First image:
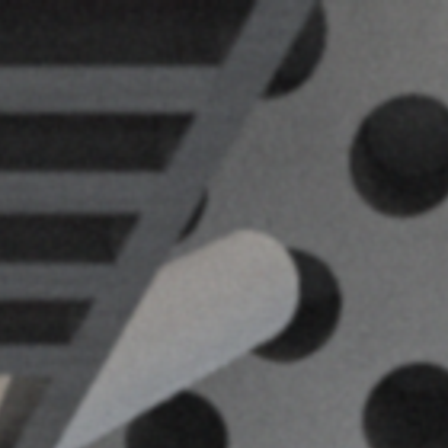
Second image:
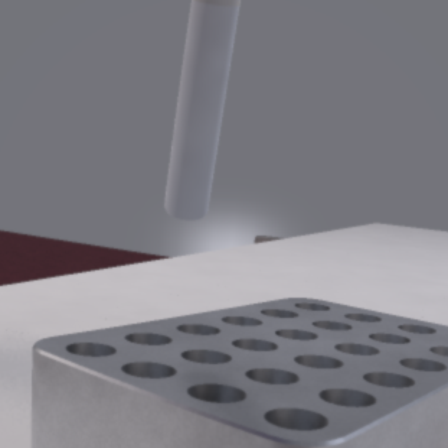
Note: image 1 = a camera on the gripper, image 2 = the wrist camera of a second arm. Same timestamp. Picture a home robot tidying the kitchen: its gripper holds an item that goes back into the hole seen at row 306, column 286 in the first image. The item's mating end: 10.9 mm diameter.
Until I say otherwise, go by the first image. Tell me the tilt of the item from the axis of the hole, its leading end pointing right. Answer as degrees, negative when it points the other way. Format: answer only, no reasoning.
20
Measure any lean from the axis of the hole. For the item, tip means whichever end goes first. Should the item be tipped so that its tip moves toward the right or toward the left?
Its tip should move toward the left.
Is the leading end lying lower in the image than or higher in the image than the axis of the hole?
higher
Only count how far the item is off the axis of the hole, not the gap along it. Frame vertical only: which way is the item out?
Toward the top
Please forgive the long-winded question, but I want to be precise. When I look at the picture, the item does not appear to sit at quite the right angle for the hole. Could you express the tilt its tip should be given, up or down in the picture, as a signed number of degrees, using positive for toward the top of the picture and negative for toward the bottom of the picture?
-5°
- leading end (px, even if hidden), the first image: [252, 284]
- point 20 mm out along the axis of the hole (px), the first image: [271, 336]
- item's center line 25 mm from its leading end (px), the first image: [135, 346]
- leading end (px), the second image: [185, 211]
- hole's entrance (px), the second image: [206, 356]
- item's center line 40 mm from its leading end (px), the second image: [207, 54]
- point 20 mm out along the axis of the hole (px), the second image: [212, 280]
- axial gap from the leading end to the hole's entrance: 37 mm
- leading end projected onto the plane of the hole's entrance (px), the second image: [175, 354]
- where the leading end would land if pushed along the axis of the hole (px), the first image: [283, 235]
